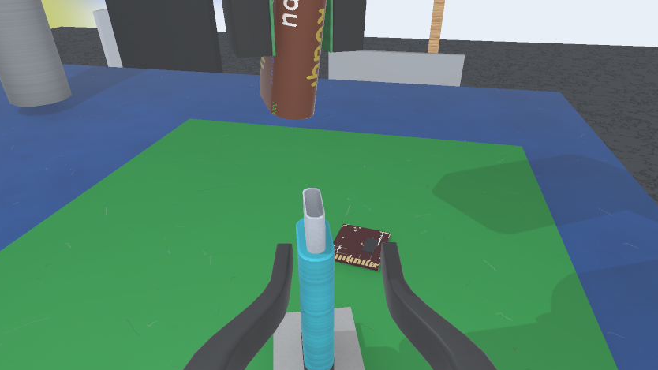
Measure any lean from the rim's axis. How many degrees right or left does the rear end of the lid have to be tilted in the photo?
7° left.
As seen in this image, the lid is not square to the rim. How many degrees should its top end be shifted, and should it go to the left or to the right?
7 degrees, to the left
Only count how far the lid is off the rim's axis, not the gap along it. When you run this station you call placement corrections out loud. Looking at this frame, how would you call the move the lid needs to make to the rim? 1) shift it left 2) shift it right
2
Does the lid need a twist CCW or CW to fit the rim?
It needs a 12° twist CW.
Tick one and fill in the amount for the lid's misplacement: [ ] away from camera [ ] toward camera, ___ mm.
Away from camera, 4 mm
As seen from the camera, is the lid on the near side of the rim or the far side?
far
